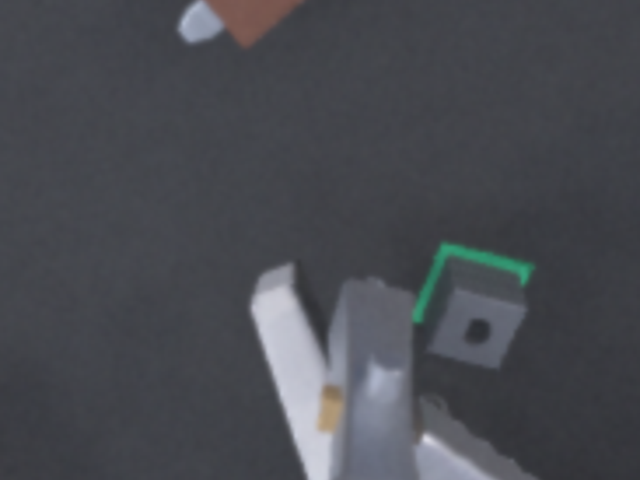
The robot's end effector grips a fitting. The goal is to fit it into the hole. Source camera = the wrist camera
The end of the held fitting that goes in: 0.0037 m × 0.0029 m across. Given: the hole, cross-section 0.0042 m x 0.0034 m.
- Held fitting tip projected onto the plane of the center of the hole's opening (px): (369, 262)
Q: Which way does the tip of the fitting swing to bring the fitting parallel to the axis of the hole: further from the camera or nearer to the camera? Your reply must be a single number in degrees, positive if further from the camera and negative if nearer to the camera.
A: 1
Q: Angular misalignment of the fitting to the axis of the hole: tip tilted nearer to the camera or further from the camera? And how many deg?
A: Nearer, 1°
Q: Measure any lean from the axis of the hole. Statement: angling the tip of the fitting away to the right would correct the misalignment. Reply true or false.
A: false
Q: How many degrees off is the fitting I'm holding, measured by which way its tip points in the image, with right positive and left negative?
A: 2°
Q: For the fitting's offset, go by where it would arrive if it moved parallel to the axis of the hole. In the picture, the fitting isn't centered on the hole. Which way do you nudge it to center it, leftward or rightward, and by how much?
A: Rightward, 12.2 mm
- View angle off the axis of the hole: 36°
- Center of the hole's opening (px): (476, 331)
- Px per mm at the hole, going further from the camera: 6.4
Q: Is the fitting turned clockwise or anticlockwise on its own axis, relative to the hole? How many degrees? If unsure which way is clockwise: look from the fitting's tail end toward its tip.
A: Can't tell exactly from this view: somewhere between 23° clockwise and 12° anticlockwise. I'd look again from closer, or from another side.
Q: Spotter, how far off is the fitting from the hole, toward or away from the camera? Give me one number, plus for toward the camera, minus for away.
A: +12.3 mm
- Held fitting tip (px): (371, 289)
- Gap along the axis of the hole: 6.1 mm
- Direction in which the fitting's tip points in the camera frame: [-0.01, -0.70, 0.72]
